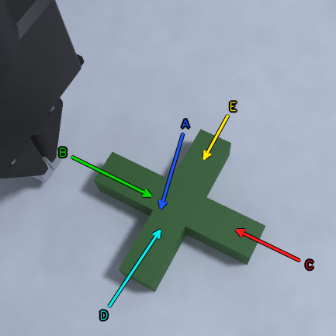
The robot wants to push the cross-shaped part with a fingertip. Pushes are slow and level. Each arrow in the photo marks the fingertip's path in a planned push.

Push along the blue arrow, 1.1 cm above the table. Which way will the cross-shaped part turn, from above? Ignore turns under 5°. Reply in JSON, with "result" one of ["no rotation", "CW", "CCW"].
{"result": "CCW"}
